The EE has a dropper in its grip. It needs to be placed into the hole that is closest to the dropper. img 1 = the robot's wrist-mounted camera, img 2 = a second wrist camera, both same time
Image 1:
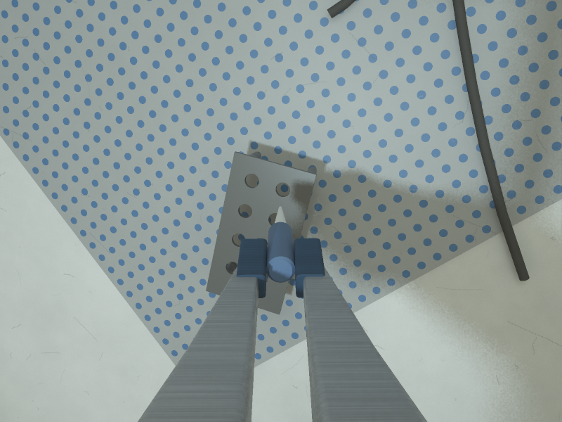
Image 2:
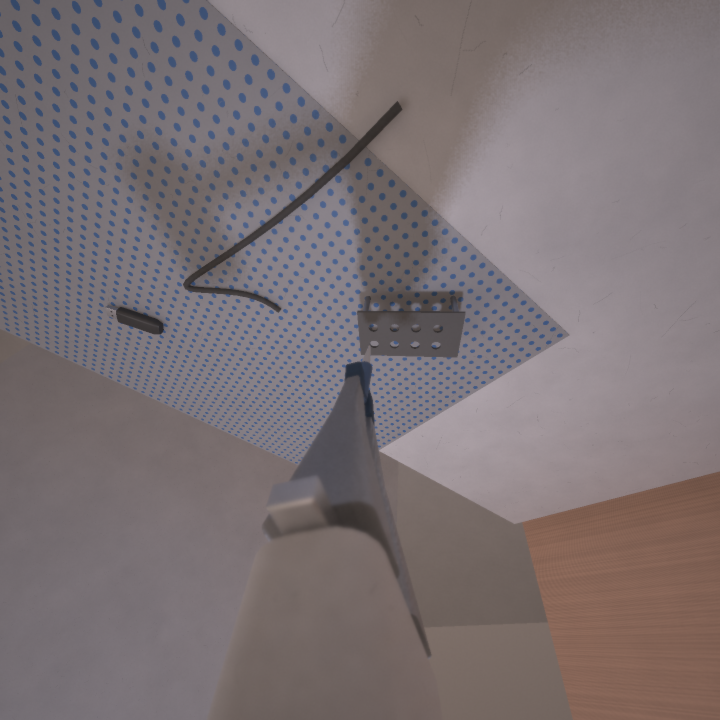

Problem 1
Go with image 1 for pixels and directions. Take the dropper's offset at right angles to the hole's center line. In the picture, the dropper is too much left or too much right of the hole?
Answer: Too much right
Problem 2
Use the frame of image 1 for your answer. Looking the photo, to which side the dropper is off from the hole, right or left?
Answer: Right
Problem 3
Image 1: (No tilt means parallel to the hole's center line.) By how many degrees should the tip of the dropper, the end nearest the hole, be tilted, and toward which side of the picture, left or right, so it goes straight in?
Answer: 12° to the right
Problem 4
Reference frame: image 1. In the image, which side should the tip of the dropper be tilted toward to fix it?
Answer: Right
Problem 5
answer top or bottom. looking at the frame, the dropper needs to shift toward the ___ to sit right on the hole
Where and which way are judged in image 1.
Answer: top
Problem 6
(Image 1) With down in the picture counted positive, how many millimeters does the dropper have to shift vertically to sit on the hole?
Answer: -1 mm
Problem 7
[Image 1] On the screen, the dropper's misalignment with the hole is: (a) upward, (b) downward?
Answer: (b) downward
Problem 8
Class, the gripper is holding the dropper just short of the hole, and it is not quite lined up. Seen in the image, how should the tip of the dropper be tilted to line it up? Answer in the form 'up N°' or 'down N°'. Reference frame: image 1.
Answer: down 4°
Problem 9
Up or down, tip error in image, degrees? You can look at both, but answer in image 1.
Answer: Up 4°
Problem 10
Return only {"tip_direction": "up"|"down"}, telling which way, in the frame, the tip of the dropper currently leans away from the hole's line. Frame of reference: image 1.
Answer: {"tip_direction": "up"}
